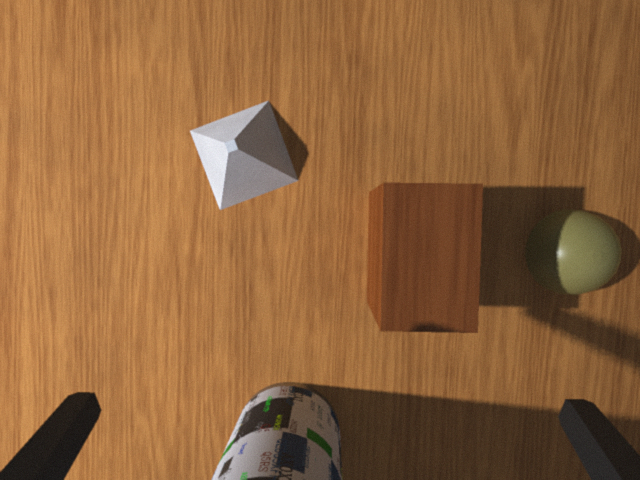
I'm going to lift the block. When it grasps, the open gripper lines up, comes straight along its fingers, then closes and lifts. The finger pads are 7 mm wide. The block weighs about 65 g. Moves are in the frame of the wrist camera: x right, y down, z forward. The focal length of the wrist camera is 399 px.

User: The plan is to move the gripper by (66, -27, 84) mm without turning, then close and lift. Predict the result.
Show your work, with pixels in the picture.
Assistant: Open fingertips: (364, 257) and (598, 259)
Their height above the table: 32 mm
Way in: clear.
The fingers overlap it by 25 mm from their tips.
Width at the pads: 36 mm
Once gripped, the pads press on it head-on.
Weight: about 65 g
Center of mass: (415, 252)
The pads can hold that.
Answer: It's held firmly, and lifts cleanly.
